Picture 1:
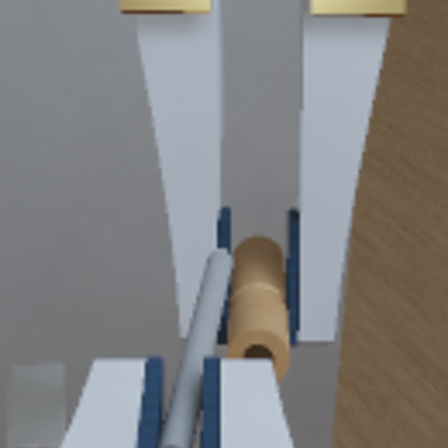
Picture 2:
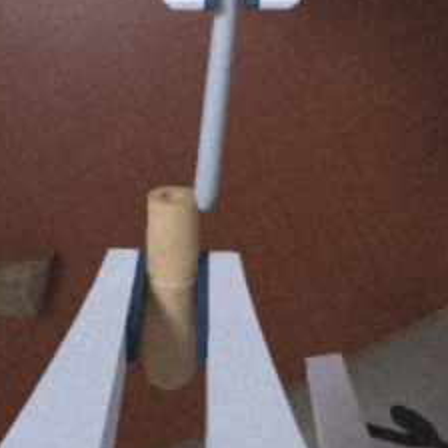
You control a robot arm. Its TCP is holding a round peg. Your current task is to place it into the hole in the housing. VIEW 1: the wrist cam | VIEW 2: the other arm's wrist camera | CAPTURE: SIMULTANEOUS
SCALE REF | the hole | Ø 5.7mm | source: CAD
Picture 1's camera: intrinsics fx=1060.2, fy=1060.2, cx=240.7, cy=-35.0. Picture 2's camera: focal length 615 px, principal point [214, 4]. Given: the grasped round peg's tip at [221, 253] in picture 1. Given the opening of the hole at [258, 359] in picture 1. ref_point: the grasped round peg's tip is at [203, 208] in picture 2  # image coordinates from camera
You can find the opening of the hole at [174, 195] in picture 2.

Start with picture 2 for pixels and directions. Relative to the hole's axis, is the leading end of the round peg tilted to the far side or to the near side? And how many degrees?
Near side, 5 degrees

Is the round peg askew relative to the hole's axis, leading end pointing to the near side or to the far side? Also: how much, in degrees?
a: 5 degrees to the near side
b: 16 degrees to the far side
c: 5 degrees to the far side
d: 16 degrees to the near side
a
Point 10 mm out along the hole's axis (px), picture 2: [175, 150]

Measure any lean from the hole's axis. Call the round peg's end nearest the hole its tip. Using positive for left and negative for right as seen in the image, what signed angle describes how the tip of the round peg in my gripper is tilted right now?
5°

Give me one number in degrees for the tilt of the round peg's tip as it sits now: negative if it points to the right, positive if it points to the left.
+5°
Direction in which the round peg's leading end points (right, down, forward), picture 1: [0.11, -0.25, 0.96]
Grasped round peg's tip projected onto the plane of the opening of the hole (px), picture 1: [223, 237]
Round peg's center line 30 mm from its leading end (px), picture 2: [222, 42]
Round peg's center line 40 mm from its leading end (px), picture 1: [184, 408]

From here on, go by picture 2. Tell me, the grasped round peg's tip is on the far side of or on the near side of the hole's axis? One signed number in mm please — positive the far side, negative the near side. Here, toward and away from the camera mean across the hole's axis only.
-22.9

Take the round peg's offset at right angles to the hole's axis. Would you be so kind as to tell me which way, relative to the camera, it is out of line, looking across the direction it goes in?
Toward the camera
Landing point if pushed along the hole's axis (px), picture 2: [203, 242]

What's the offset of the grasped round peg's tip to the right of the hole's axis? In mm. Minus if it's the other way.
6.0

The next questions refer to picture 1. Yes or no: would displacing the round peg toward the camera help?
No

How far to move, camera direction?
22.6 mm away from the camera.

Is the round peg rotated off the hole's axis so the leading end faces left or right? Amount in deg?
Right, 5 degrees

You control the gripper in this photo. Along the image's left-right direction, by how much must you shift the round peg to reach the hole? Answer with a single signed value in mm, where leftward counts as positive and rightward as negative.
-6.9 mm

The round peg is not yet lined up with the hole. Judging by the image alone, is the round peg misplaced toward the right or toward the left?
Toward the left
